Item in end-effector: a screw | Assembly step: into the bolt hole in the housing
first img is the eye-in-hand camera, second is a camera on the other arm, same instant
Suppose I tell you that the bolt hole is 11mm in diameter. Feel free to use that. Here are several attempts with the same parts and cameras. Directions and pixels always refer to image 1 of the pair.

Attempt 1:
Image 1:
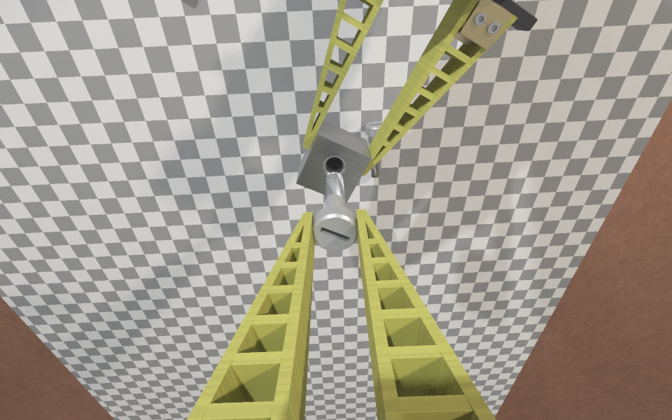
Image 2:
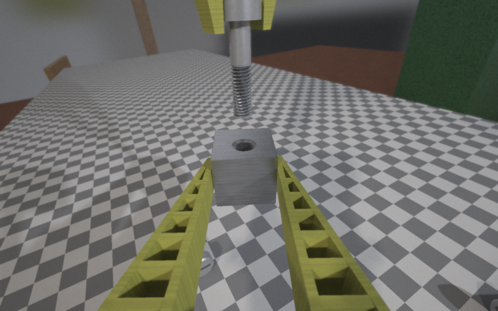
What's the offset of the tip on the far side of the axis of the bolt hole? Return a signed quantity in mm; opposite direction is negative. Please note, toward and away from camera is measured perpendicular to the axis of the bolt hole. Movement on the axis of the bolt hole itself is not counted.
0.1

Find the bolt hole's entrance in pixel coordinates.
[334, 166]

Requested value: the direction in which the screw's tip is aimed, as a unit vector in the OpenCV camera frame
[0.01, -0.52, 0.85]

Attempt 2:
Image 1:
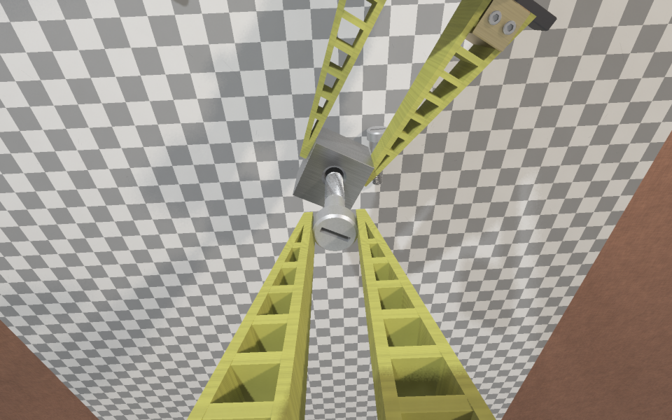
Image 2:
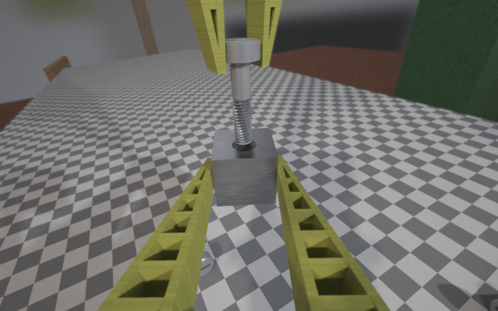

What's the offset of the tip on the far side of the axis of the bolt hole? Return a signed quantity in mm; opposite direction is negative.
0.4

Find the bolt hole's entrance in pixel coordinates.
[334, 177]

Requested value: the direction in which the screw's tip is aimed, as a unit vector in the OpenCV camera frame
[0.00, -0.52, 0.85]

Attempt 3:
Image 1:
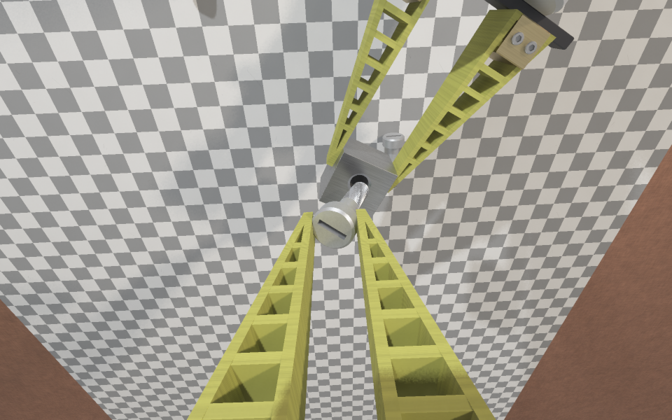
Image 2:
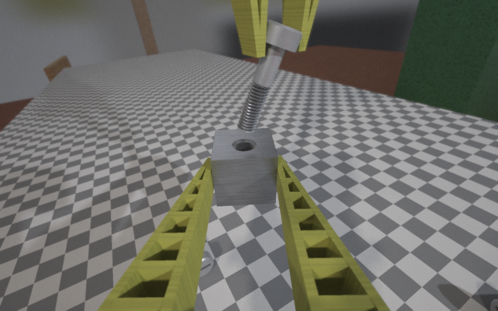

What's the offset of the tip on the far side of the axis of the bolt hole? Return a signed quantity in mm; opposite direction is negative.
-1.9

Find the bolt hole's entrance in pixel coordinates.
[359, 184]

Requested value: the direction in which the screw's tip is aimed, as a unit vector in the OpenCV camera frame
[0.32, -0.37, 0.87]

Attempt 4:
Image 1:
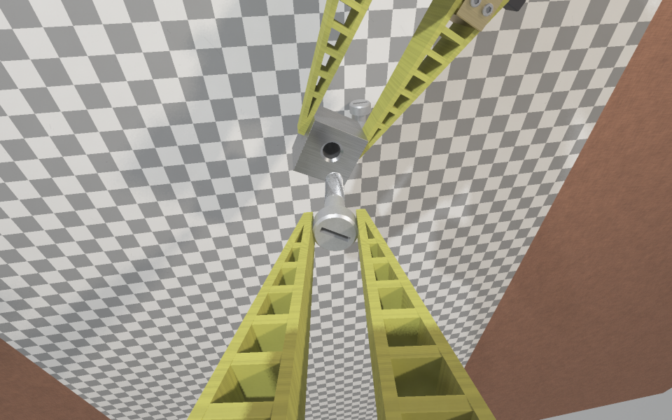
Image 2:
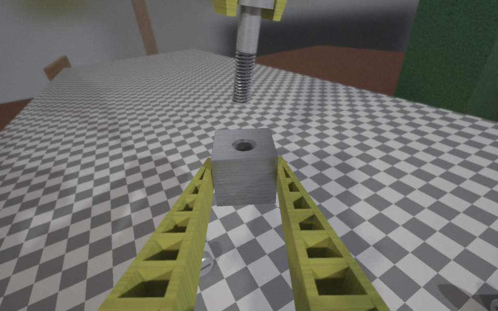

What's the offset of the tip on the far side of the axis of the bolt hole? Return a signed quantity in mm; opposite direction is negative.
5.1

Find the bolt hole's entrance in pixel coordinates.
[331, 151]

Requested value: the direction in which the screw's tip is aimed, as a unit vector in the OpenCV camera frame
[0.00, -0.52, 0.85]
